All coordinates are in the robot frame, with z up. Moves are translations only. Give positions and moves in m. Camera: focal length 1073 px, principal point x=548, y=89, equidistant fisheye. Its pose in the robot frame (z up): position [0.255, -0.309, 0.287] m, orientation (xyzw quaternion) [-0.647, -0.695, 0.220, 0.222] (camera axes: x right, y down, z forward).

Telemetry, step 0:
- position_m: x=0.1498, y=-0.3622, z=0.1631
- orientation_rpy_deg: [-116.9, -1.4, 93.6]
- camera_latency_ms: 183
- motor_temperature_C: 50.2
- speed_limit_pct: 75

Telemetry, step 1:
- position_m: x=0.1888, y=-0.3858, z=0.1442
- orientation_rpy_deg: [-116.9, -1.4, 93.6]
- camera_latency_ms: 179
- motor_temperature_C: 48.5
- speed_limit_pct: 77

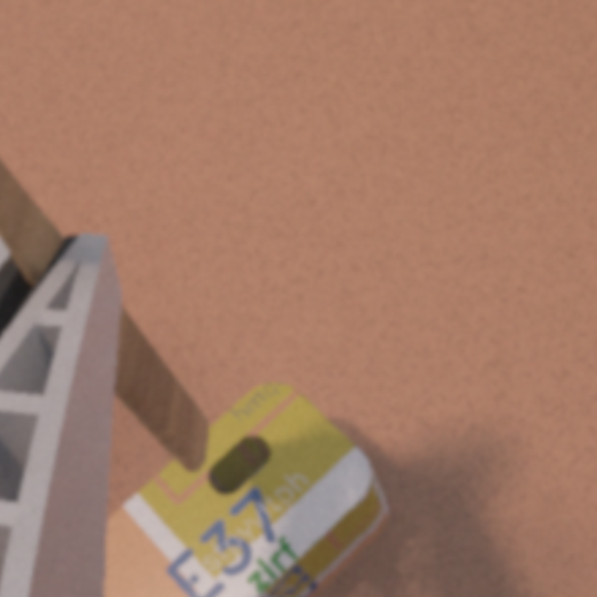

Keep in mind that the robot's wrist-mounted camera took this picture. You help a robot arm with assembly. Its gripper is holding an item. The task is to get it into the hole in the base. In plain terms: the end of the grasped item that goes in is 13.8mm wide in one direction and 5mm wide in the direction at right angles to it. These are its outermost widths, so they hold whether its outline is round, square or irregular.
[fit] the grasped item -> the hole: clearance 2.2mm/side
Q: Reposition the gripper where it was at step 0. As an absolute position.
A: x=0.1498, y=-0.3622, z=0.1631

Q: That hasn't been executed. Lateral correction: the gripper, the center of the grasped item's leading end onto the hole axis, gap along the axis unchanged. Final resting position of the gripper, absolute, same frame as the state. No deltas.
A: x=0.1842, y=-0.3841, z=0.1442
